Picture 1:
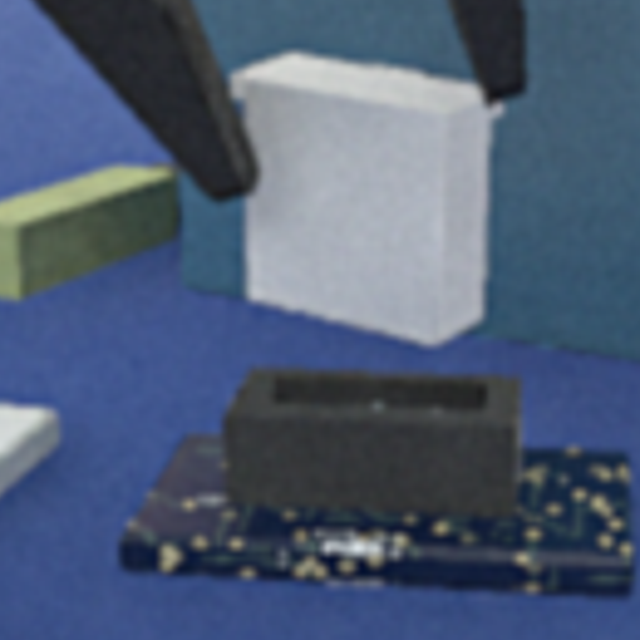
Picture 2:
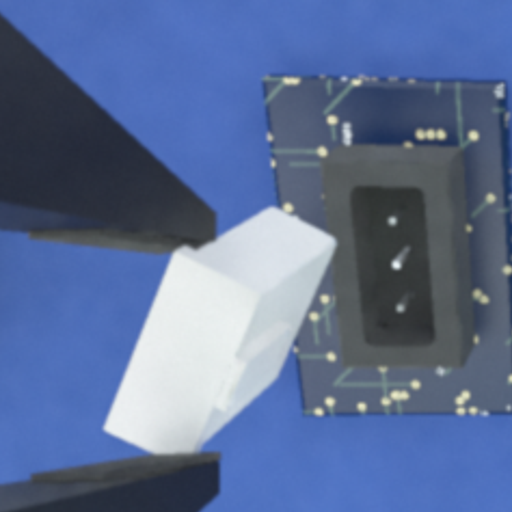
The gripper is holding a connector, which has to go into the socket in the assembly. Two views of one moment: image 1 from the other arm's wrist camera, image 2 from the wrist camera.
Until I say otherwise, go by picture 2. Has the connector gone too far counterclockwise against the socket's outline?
No
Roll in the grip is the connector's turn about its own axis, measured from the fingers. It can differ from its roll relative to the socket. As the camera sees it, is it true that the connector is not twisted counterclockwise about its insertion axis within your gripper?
Yes
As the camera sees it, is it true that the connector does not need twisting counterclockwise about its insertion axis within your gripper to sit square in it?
No
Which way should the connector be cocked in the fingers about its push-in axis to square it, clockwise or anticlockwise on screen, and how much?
anticlockwise, 31°
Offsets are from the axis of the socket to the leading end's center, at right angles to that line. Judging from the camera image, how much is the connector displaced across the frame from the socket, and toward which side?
11.1 mm toward the left
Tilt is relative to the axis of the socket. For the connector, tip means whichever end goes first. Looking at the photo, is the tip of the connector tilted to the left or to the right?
To the right.
